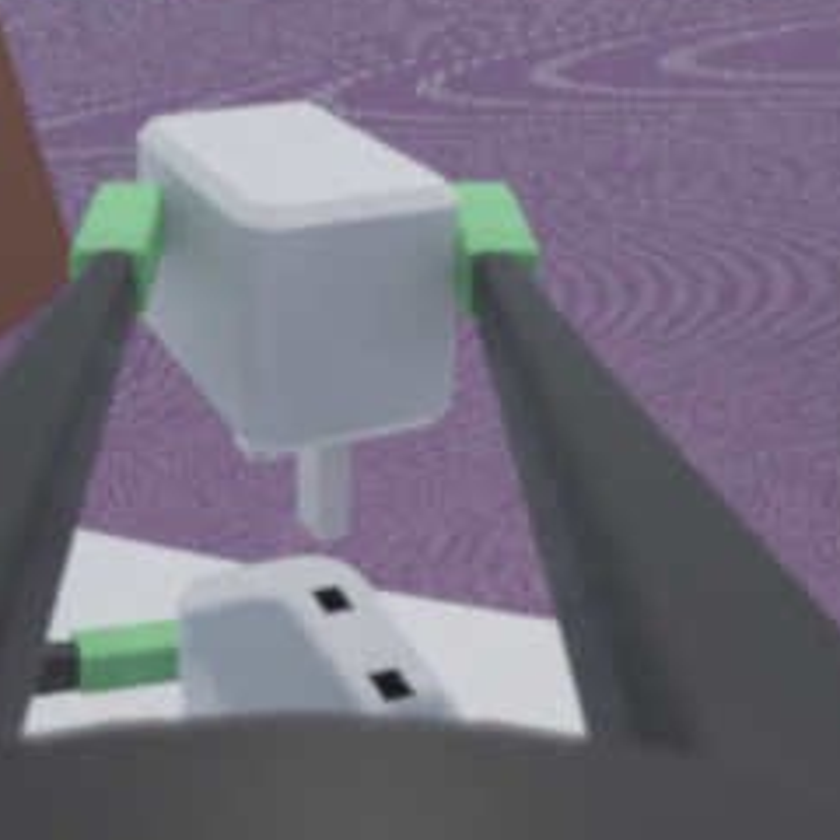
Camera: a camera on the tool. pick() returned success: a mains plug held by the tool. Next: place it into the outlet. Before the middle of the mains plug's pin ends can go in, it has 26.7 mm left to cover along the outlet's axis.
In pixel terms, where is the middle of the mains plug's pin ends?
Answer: [288, 488]
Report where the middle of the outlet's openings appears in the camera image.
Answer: [360, 640]
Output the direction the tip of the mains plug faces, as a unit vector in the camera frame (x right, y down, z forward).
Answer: [-0.01, 0.95, 0.31]
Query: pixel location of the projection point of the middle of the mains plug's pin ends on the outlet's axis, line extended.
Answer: [363, 474]
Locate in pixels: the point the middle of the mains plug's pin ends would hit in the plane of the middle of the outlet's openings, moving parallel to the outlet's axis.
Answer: [289, 656]
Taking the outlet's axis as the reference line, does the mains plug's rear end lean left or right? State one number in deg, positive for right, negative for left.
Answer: 0.0
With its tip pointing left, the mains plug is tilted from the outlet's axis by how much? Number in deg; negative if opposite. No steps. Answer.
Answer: 0.0
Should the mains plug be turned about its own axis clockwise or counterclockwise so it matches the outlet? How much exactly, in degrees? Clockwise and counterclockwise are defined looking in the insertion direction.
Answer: clockwise, 3.1°
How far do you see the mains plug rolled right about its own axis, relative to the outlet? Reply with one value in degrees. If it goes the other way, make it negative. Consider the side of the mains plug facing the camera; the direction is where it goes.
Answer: +3.1
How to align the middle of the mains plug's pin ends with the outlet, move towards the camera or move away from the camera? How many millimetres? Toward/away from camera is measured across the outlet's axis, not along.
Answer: away, 4 mm
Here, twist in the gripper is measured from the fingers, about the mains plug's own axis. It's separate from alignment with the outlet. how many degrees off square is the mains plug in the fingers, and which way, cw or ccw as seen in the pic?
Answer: 23.0° ccw
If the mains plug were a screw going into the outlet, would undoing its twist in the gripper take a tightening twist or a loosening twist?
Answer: It would take a tightening twist of 23.0 degrees.
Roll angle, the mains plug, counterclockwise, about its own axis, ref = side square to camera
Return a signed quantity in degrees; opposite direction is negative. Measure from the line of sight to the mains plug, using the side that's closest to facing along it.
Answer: +22.2
